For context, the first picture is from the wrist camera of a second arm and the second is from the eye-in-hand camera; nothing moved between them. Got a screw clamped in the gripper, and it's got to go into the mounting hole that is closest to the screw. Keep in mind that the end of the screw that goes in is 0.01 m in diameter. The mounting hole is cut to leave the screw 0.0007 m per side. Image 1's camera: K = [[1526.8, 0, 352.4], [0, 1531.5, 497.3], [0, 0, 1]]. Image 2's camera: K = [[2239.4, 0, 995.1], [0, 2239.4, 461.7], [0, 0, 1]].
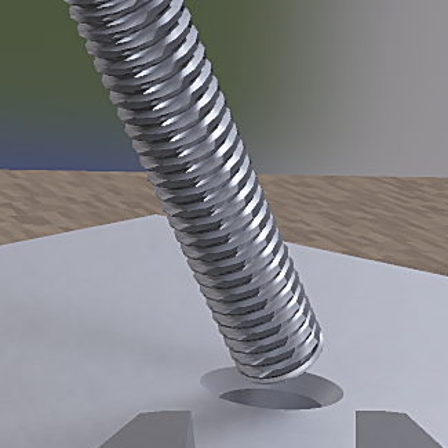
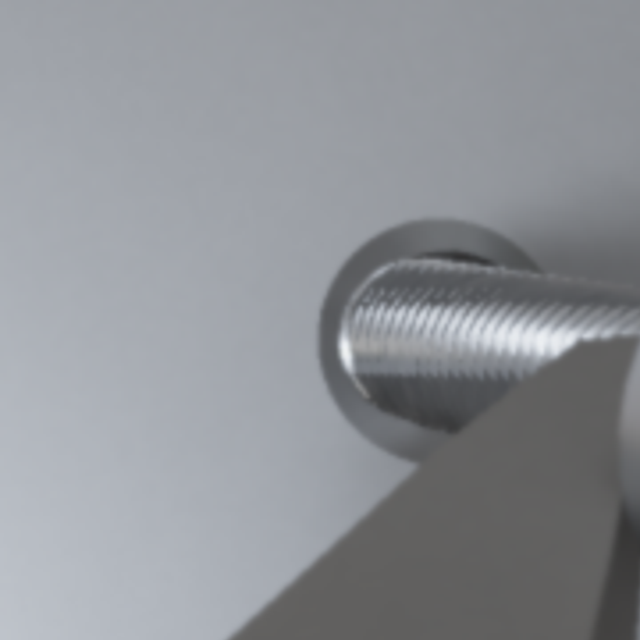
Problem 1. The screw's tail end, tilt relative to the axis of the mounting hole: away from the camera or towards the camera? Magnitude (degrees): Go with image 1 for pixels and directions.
24 degrees towards

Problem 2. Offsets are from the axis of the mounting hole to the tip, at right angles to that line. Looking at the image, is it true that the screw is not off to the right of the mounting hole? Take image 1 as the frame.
No

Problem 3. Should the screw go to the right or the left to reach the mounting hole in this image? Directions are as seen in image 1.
The left

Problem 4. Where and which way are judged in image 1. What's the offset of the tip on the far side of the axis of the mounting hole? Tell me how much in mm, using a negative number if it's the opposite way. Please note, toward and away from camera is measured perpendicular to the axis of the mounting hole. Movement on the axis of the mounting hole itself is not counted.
+0.1

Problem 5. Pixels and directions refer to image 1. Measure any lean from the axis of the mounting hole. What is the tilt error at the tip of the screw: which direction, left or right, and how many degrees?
Right, 23°

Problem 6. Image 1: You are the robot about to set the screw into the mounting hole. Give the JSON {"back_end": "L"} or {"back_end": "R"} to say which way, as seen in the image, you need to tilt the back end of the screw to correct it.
{"back_end": "R"}

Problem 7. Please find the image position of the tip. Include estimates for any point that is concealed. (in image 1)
(282, 355)

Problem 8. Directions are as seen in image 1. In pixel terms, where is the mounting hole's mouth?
(272, 386)

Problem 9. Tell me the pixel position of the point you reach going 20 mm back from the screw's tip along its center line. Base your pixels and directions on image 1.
(214, 202)

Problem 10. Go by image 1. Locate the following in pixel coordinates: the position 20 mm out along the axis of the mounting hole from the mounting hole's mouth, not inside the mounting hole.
(289, 199)

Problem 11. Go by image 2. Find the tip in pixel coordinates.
(417, 338)

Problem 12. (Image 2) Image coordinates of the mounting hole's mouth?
(441, 343)

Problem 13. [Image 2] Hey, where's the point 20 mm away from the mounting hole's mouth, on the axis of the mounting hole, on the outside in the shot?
(349, 360)

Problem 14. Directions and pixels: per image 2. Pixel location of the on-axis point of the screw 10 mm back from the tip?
(475, 351)

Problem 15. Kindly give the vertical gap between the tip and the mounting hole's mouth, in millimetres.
3.5

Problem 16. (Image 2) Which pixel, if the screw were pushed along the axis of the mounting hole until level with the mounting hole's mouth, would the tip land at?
(432, 335)

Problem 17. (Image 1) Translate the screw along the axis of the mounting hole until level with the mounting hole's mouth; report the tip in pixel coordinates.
(279, 387)

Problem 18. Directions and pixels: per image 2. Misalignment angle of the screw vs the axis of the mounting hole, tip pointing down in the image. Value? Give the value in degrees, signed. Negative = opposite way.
-2

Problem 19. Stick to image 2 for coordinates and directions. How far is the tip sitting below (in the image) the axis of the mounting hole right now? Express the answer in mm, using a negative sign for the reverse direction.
-0.5

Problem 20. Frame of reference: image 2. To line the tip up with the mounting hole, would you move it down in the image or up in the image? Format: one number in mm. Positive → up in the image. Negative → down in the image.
-0.5
